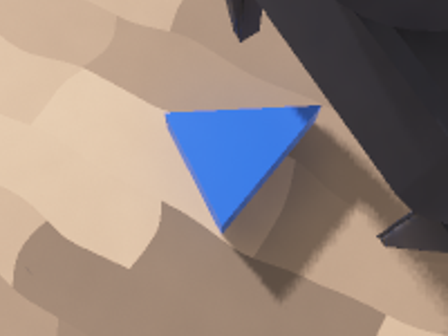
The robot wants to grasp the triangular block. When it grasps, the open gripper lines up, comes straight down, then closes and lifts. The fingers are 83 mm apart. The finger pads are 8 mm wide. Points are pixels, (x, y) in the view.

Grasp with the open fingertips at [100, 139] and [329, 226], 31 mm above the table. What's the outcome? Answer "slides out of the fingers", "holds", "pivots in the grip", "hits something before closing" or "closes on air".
closes on air
